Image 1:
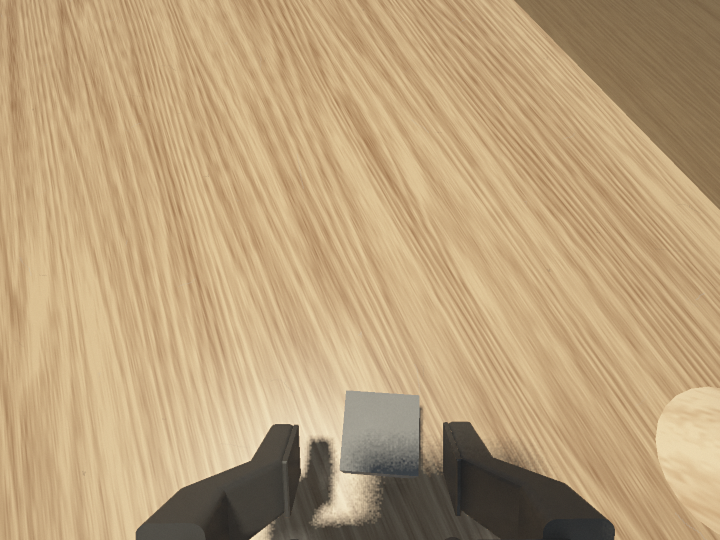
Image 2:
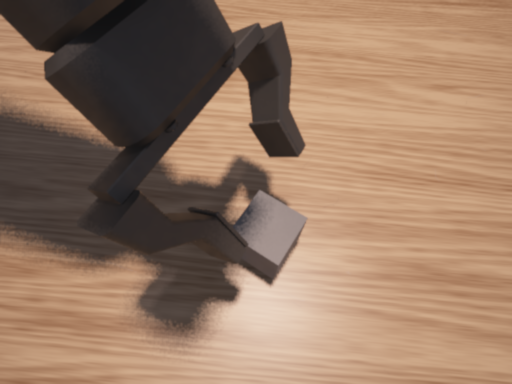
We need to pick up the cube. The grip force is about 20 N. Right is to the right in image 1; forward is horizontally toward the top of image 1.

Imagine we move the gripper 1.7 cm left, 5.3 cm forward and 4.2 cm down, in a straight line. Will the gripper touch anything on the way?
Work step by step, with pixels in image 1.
Path of the gripper's tip: (371, 447) to (334, 337)
Height above the table: 4.8 cm to 0.6 cm
After 2.4 cm, a finger hits the cube at (418, 420).
Answer: Yes
